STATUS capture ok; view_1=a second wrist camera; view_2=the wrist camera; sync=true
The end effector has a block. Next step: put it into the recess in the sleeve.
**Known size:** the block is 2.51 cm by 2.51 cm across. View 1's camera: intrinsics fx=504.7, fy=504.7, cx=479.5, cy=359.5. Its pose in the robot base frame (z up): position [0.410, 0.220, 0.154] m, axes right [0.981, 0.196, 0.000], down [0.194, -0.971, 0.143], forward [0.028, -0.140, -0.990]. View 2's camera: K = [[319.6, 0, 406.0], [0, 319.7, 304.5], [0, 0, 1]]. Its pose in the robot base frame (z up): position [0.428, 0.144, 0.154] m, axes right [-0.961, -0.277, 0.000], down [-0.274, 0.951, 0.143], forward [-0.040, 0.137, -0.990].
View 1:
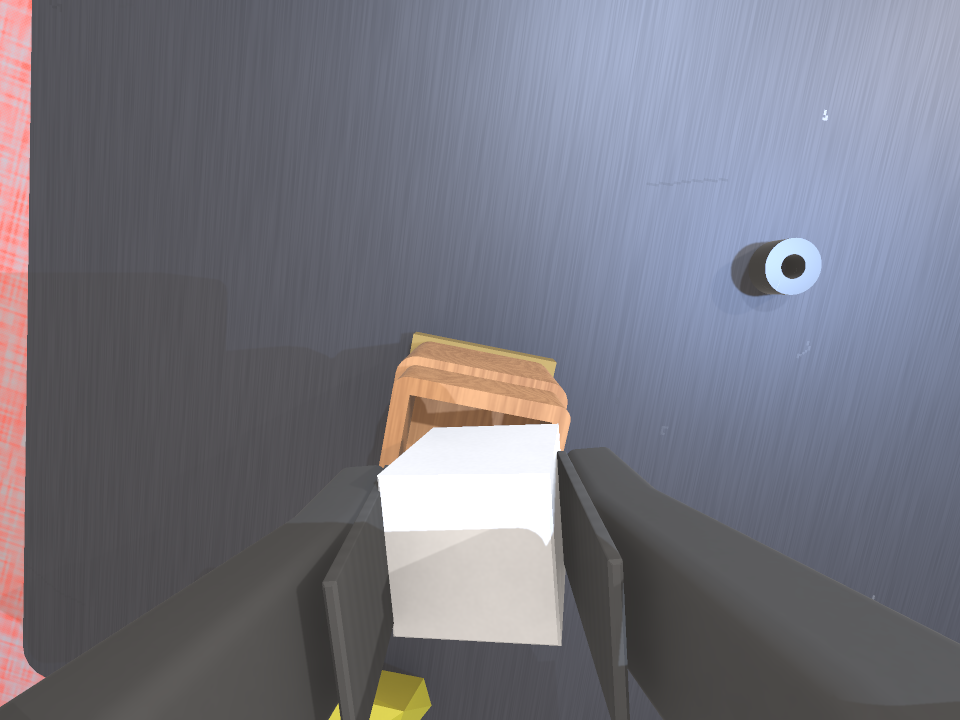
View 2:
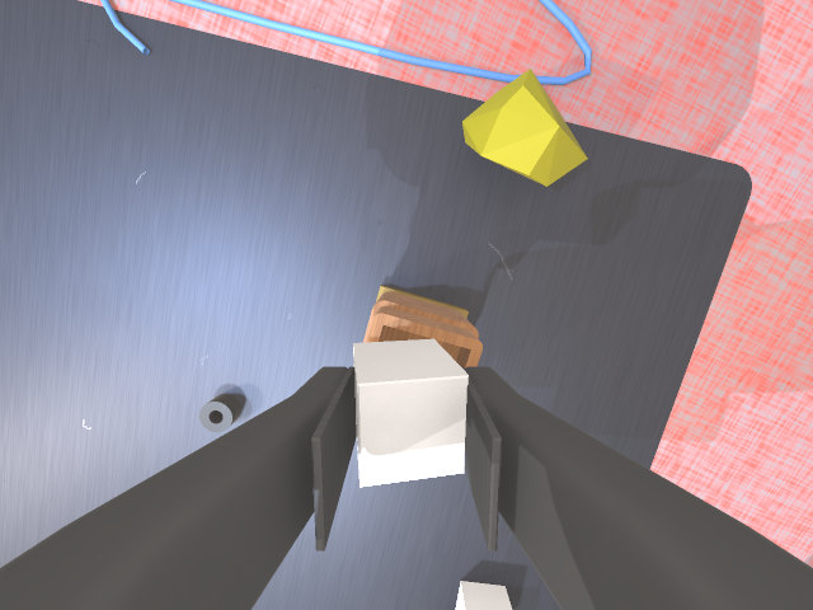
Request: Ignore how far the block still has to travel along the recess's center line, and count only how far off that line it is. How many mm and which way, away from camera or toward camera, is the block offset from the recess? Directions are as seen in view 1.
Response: 1.0 mm away from the camera.

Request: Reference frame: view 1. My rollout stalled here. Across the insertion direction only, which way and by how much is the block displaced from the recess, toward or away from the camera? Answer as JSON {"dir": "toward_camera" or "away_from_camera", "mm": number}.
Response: {"dir": "away_from_camera", "mm": 1.0}

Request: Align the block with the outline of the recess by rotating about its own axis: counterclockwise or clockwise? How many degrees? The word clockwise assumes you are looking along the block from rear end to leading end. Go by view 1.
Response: Clockwise, 16 deg

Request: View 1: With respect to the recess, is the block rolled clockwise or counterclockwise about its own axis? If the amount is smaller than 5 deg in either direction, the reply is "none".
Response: Counterclockwise

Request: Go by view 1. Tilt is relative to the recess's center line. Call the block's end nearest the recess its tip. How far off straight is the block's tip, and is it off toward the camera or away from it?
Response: 2°, away from the camera

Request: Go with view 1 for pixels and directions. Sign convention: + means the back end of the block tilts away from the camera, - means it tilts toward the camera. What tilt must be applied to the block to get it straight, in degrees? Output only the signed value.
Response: +2

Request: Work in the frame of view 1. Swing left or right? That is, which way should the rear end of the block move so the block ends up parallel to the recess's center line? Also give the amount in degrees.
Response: Right, 11 deg
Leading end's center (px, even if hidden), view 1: [499, 486]
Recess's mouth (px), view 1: [467, 476]
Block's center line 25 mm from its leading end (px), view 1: [473, 545]
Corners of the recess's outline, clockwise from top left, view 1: [409, 394], [552, 422], [522, 555], [384, 529]
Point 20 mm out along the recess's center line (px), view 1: [464, 521]
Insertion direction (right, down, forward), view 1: [0.00, -0.14, 0.99]
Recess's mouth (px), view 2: [414, 379]
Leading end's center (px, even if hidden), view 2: [394, 378]
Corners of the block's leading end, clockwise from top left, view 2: [354, 344], [432, 339], [431, 410], [356, 418]
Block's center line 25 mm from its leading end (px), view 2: [410, 421]
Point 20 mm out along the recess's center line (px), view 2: [416, 407]
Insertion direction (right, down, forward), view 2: [0.00, -0.14, 0.99]
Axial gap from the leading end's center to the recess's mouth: 3.0 mm
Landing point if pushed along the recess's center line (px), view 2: [394, 375]
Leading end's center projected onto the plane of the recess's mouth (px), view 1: [498, 480]

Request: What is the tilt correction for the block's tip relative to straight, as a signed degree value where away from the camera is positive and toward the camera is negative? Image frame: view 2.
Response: +2°
